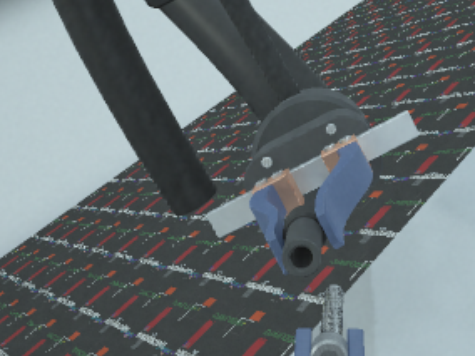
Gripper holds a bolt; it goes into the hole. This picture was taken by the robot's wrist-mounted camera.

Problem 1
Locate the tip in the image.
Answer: (334, 293)

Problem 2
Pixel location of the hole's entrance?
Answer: (301, 258)

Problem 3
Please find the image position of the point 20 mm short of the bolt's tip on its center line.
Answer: (331, 326)

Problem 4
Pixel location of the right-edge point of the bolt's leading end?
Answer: (343, 294)

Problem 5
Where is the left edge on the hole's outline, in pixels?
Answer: (290, 257)

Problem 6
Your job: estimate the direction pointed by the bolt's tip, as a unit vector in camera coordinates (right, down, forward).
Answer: [0.03, -0.03, 1.00]

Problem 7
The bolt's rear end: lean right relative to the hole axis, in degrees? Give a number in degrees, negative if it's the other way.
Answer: -2.1

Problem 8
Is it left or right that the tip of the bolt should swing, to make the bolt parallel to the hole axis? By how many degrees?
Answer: 2.1° left

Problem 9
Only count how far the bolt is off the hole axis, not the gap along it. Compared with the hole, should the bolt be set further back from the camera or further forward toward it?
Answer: Further forward

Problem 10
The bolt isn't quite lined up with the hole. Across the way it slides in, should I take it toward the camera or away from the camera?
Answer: toward
